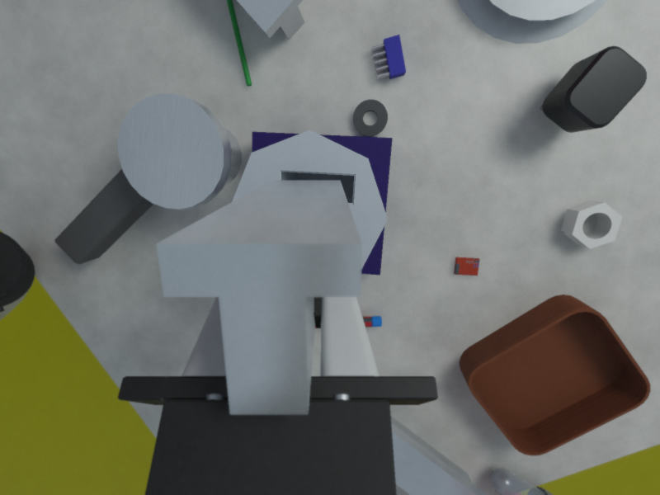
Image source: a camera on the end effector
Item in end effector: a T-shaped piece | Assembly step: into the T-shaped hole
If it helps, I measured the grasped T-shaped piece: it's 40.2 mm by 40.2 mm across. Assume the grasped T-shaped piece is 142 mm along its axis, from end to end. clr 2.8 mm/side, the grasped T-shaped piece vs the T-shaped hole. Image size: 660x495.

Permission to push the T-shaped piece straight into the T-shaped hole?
Not yet. Tilt the T-shaped piece's tail end 6 degrees left and 3 degrees up in the image, pivoting on its tip. Twist it 3 degrees clockwise, as seen from its tail end. Move the T-shaped piece 3.8 mm right. Then push it straight in.
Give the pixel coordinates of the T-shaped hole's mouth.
[315, 210]
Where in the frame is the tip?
[306, 213]
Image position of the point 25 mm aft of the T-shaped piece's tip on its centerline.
[303, 222]
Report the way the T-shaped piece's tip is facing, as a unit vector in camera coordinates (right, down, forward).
[0.00, -0.27, 0.96]
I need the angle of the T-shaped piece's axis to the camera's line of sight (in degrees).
11
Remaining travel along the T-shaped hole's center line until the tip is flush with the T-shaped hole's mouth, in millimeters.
Can't tell exactly from nearly end-on: probably 0 to 23 mm. A look from the side would help.
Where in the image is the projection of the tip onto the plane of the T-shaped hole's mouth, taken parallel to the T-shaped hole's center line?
[309, 211]
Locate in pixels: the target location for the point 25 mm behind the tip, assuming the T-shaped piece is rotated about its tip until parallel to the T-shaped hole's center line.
[299, 219]
